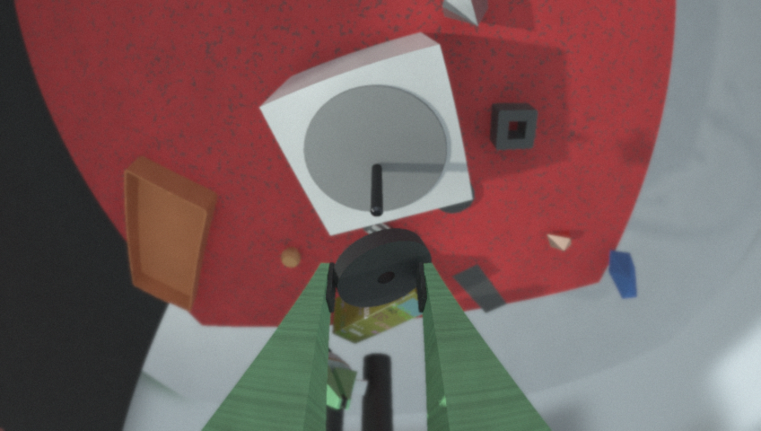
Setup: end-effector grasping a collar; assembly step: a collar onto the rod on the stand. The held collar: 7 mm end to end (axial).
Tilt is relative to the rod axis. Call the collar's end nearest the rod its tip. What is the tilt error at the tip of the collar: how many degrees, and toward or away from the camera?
2° toward the camera
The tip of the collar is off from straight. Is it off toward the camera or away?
toward
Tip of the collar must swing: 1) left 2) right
2
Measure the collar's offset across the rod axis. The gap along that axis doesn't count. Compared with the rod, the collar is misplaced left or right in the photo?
Right
